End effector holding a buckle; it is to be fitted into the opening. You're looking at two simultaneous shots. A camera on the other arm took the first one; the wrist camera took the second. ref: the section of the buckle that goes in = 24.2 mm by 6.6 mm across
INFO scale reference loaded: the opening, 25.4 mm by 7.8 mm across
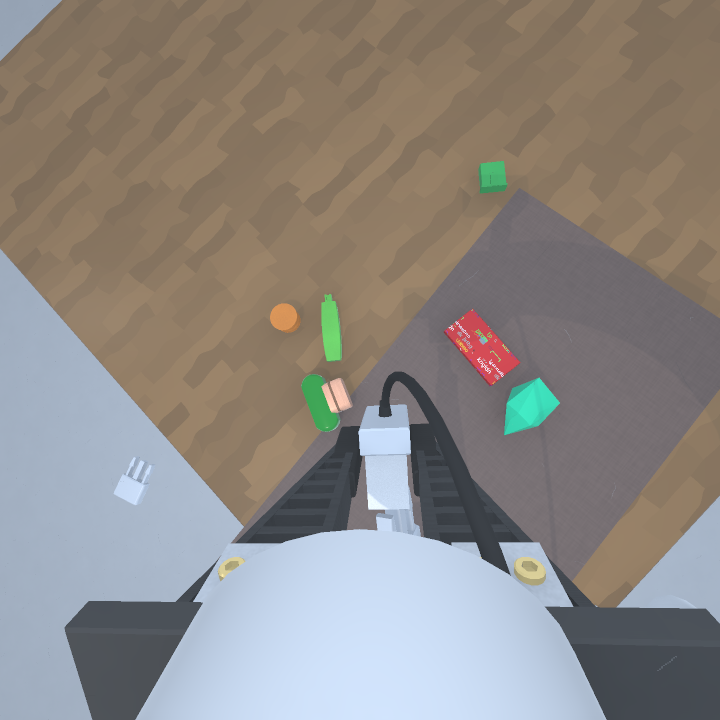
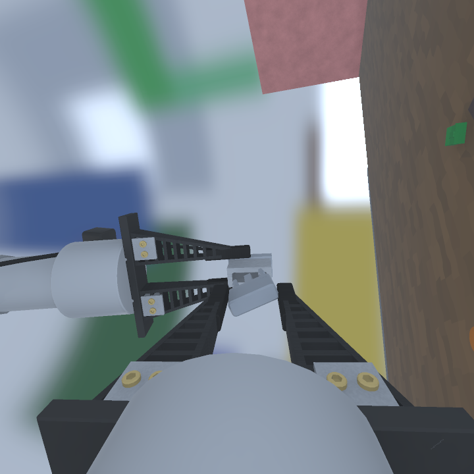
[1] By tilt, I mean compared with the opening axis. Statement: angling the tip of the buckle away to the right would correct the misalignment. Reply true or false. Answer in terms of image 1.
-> true
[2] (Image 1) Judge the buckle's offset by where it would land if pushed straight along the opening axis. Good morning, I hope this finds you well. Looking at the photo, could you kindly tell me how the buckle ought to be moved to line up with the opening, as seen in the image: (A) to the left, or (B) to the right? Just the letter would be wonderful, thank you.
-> A
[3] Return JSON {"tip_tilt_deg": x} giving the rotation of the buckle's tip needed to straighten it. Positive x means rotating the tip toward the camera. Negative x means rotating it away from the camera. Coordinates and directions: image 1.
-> {"tip_tilt_deg": -6}
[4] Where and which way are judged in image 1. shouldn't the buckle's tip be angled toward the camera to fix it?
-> no
